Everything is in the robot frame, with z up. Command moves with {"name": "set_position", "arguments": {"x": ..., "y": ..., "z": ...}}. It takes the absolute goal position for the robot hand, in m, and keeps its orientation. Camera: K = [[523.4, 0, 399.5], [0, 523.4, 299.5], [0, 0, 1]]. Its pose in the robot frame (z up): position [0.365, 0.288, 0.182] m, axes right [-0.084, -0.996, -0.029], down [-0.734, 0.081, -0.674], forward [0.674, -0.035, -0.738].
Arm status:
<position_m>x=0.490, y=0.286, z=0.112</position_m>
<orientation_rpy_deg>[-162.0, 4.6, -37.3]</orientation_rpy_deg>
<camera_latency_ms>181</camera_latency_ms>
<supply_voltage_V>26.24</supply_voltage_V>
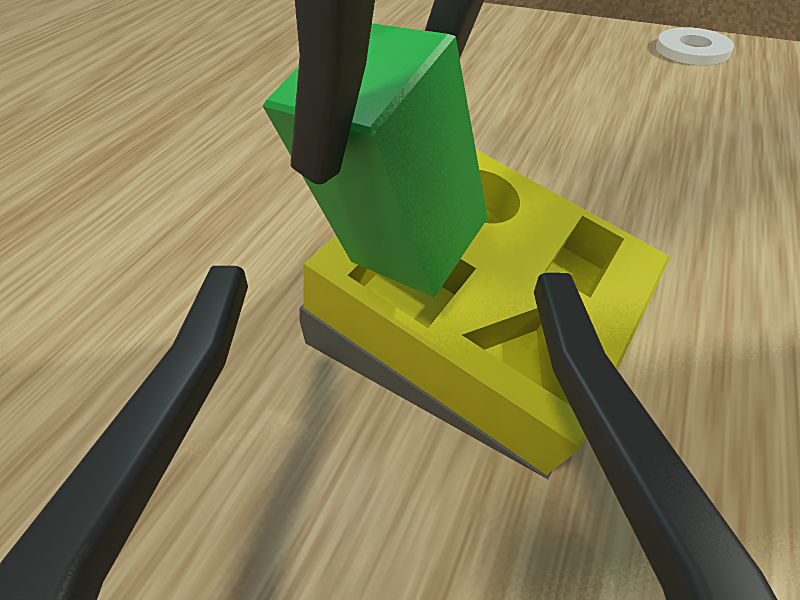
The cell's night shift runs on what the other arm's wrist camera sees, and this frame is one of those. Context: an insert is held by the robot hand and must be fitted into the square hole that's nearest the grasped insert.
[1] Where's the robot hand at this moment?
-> x=0.490, y=0.286, z=0.112
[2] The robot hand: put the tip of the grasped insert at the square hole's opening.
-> {"name": "set_position", "arguments": {"x": 0.492, "y": 0.288, "z": 0.096}}
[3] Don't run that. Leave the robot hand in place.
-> {"name": "set_position", "arguments": {"x": 0.490, "y": 0.286, "z": 0.112}}
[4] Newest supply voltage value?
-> 26.24 V
